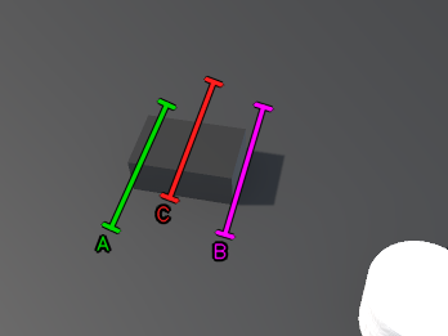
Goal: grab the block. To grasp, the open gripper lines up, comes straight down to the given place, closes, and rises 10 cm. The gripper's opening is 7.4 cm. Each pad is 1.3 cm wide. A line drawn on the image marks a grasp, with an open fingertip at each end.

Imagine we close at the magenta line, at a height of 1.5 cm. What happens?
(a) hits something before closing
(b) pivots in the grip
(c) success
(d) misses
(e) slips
c
